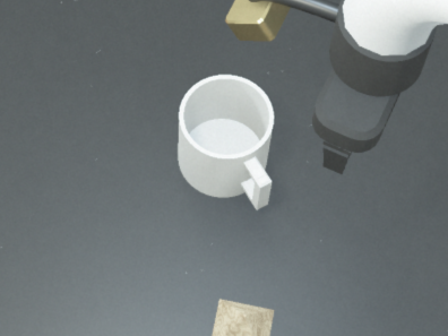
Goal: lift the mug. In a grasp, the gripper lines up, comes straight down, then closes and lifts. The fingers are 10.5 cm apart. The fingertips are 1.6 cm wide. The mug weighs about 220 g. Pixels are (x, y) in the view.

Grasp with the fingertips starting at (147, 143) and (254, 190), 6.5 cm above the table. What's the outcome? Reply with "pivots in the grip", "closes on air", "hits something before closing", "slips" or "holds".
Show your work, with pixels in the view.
Way in: a finger hits the mug at (260, 183).
Answer: hits something before closing
